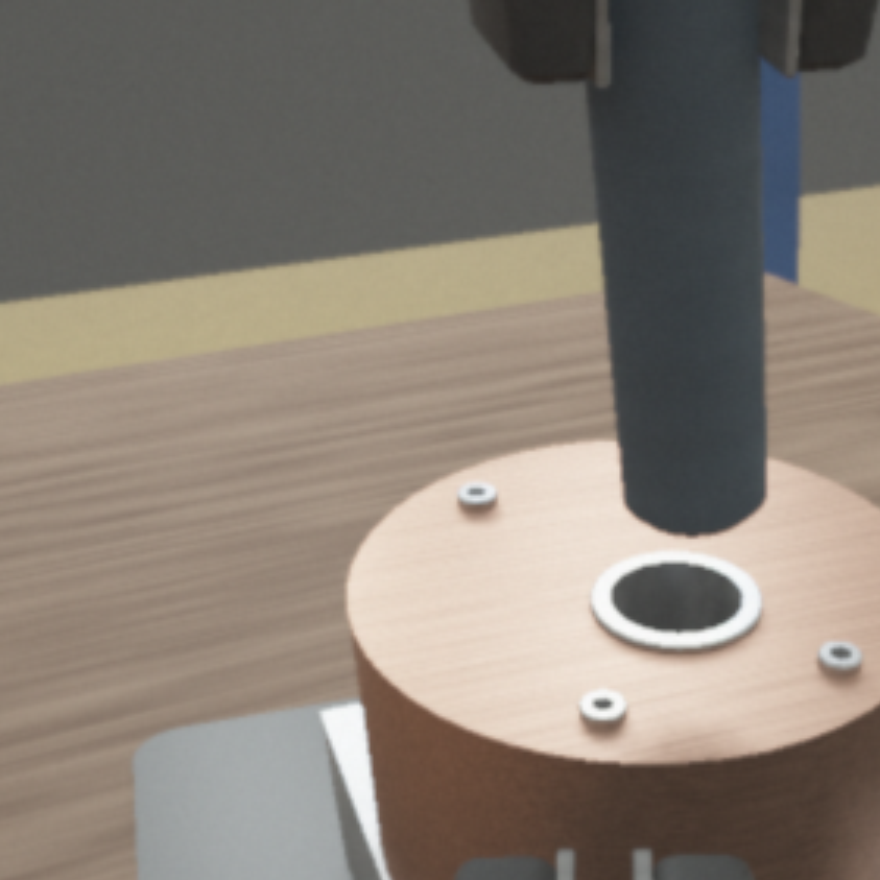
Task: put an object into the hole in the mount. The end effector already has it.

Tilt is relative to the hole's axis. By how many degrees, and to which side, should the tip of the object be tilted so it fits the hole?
5° to the left

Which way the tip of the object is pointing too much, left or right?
It points too much to the right.

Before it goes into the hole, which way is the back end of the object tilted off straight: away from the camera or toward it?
The back end is tilted 2° toward the camera.

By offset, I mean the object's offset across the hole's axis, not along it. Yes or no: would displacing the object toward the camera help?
No

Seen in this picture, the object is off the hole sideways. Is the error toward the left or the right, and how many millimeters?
Toward the right, 1.8 mm

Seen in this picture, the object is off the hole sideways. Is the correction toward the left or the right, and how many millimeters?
Toward the left, 1.8 mm

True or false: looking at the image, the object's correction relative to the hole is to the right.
False
